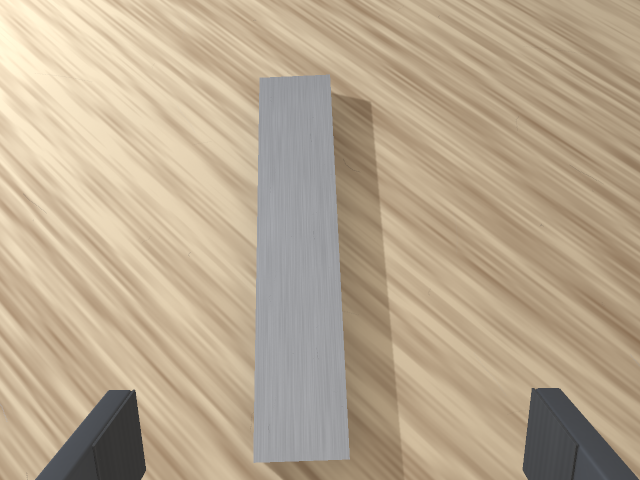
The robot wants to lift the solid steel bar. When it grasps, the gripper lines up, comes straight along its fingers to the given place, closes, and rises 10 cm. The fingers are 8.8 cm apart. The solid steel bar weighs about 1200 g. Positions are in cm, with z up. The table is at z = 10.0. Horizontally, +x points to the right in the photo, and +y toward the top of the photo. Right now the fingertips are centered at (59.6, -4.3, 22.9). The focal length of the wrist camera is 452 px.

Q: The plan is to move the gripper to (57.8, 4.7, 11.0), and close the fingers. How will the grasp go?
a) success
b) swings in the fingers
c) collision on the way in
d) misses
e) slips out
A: a
